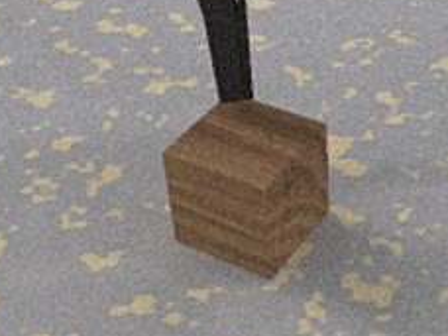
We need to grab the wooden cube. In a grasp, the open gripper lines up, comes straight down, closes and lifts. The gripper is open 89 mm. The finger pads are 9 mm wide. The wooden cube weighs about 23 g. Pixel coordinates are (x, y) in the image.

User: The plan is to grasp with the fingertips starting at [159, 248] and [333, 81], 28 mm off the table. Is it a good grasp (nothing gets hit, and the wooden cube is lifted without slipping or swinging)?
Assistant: Yes
